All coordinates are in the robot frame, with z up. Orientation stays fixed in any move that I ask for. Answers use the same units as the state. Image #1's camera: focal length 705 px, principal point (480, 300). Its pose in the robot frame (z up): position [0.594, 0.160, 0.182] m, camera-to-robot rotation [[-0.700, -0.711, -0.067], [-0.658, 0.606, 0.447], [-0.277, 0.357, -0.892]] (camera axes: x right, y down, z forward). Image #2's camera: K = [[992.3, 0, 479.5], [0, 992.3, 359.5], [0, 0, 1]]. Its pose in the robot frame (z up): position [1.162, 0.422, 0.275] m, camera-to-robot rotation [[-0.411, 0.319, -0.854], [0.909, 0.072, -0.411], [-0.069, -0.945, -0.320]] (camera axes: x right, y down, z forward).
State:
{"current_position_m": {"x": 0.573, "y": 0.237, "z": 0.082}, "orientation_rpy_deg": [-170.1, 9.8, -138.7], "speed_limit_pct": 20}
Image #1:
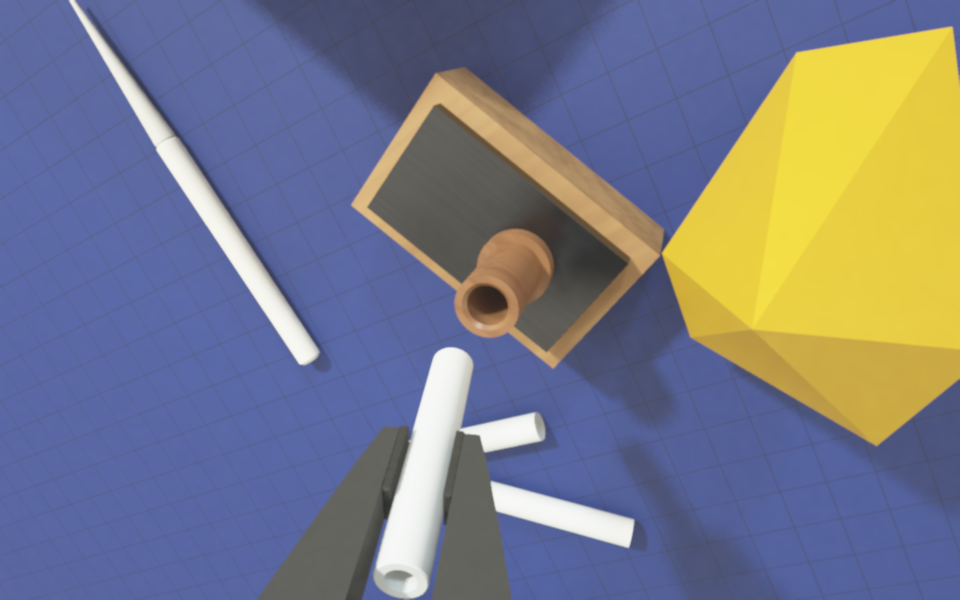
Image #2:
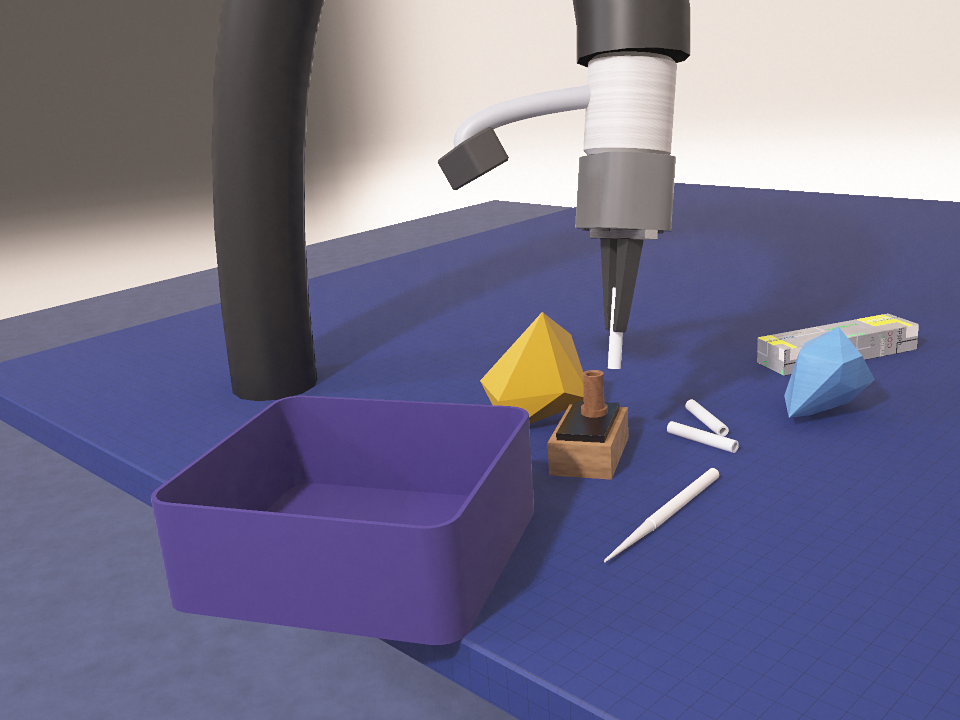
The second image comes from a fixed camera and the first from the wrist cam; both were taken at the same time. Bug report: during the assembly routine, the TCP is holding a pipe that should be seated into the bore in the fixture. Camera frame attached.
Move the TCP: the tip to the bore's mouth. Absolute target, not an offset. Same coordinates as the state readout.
{"x": 0.577, "y": 0.224, "z": 0.079}
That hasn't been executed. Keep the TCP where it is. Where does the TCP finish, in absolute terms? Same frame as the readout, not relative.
{"x": 0.573, "y": 0.237, "z": 0.082}
